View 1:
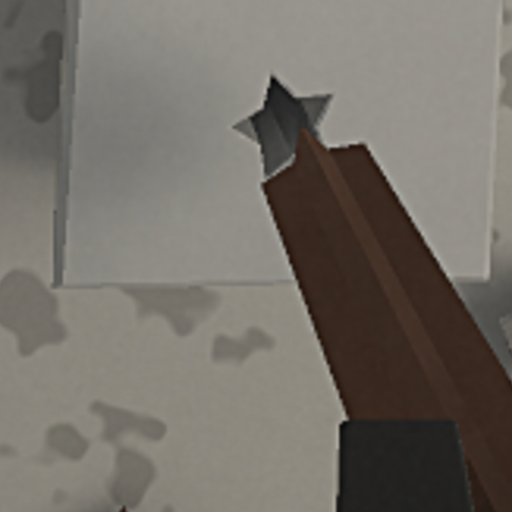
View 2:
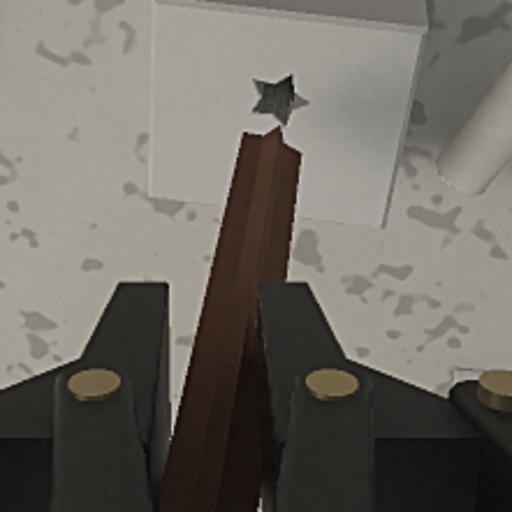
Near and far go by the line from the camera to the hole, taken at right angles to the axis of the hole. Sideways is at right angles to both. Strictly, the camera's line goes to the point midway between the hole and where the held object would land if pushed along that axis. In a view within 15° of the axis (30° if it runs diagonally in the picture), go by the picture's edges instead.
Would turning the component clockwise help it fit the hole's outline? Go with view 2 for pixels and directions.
Yes.
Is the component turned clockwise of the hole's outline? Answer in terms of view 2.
No.
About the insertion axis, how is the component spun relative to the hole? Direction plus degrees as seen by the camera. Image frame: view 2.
CCW 4°
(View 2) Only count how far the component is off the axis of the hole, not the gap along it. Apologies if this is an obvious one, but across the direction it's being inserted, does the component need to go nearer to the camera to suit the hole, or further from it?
nearer
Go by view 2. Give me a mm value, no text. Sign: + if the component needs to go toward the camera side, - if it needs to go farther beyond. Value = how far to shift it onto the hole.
1.1
